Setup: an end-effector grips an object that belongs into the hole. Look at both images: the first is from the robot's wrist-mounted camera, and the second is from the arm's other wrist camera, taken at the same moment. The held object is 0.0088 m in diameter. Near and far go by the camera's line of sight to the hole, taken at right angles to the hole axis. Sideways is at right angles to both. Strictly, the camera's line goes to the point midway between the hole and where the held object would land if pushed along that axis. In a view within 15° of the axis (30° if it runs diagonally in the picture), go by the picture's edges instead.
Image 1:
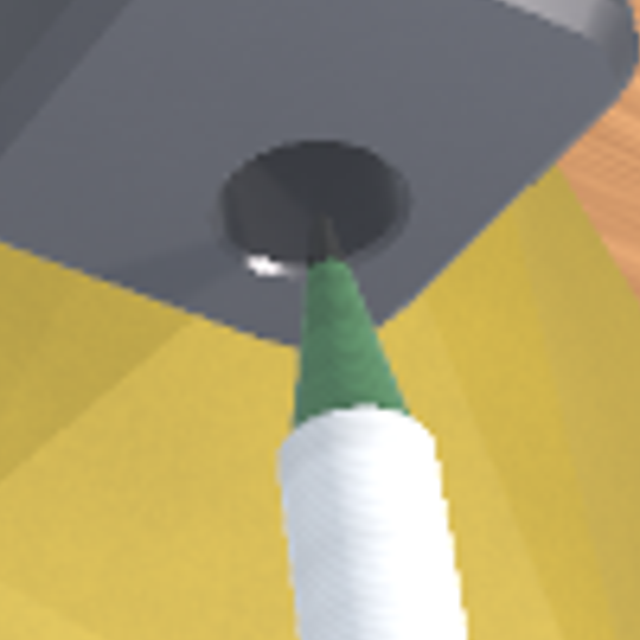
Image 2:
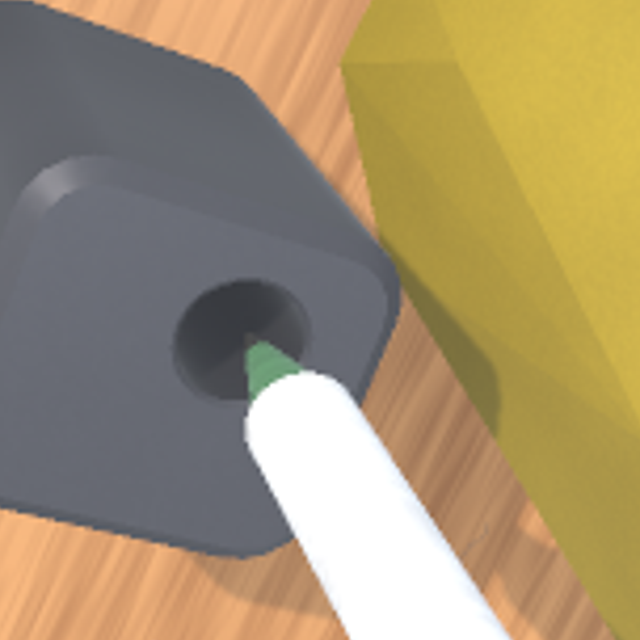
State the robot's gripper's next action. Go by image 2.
It's lined up and straight, so guide it straight in.
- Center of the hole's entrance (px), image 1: (310, 210)
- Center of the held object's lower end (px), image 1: (320, 219)
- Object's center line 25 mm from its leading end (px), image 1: (370, 553)
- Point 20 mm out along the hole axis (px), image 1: (348, 472)
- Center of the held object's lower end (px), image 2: (249, 336)
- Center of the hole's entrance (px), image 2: (243, 344)
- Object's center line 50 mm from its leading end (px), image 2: (419, 624)
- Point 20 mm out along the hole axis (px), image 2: (299, 441)
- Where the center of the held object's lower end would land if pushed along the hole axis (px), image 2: (249, 336)
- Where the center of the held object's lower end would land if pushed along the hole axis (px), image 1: (319, 217)
